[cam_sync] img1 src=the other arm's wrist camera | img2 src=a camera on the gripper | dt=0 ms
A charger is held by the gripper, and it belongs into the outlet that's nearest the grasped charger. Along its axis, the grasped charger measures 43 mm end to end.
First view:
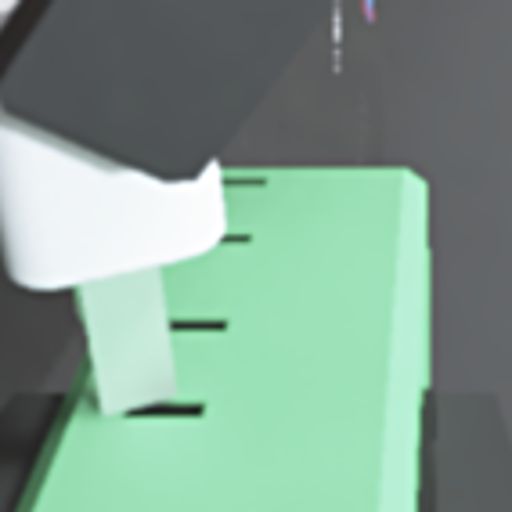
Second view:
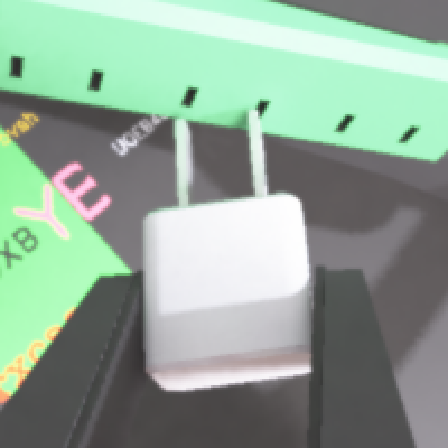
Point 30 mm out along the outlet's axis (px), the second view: (214,269)

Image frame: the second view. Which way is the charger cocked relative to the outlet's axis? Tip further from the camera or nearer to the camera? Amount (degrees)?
1 degree nearer
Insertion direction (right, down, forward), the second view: [0.00, -0.83, 0.55]

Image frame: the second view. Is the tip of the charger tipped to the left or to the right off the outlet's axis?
Left

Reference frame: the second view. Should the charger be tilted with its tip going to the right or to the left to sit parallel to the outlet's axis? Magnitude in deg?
7 degrees right
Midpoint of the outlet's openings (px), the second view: (225,103)
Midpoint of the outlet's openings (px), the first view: (179,365)
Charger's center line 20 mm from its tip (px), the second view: (225,227)
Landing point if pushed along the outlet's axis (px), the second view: (218,116)
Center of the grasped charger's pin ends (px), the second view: (218,121)
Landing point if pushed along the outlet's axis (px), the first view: (127,365)

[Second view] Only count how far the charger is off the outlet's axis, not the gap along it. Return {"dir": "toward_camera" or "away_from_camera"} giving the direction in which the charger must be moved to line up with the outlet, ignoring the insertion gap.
{"dir": "toward_camera"}
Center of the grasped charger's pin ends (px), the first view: (126,355)

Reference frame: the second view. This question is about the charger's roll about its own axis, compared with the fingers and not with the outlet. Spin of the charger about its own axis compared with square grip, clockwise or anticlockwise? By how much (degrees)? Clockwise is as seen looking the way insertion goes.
0 degrees

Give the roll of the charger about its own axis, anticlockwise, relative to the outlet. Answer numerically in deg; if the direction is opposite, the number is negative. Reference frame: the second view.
22

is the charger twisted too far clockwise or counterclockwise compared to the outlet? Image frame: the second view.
counterclockwise
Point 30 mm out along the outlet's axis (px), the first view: (149,59)
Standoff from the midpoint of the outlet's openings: 1 mm
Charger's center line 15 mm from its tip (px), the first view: (104,221)
